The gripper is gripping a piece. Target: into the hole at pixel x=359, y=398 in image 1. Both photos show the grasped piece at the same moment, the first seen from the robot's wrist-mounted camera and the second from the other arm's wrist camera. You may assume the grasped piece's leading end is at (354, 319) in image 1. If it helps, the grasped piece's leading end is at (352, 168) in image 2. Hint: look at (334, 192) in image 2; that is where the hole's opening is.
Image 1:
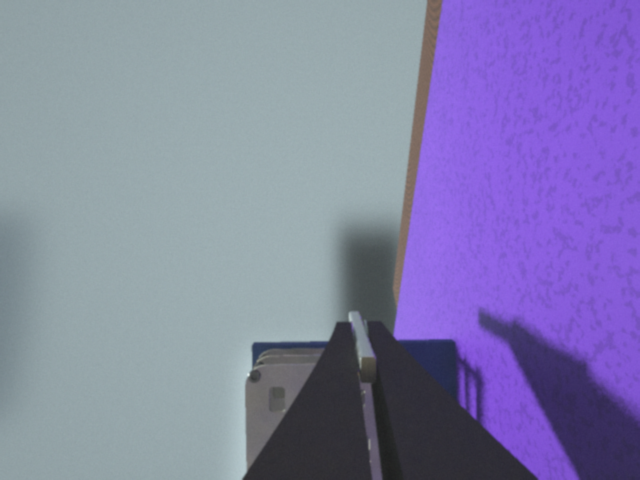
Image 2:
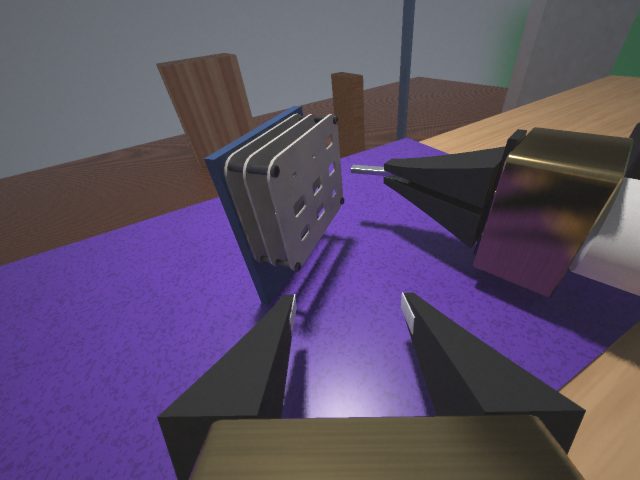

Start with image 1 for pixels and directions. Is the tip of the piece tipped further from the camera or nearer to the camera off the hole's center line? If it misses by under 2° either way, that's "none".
none
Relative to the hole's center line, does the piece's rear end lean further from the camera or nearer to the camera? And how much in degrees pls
0°
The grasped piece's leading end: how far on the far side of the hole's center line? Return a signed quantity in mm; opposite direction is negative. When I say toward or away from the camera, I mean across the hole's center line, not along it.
-43.0
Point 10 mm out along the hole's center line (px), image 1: (360, 406)
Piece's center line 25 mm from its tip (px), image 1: (357, 330)
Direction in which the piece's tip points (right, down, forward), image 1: [0.00, 0.00, 1.00]
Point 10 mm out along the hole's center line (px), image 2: (345, 193)
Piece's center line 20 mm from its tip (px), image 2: (372, 170)
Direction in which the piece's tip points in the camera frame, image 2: [-0.92, -0.17, 0.36]
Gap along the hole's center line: 1.4 mm
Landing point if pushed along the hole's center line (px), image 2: (350, 168)
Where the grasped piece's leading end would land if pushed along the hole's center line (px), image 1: (354, 319)
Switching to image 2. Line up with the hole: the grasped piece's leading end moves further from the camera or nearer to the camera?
Nearer
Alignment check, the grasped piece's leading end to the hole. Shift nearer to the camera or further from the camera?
Nearer
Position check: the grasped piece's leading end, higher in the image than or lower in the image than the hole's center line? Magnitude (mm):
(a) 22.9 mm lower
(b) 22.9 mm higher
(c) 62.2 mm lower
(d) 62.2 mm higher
b
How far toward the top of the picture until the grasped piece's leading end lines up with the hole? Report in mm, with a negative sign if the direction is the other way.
-22.9
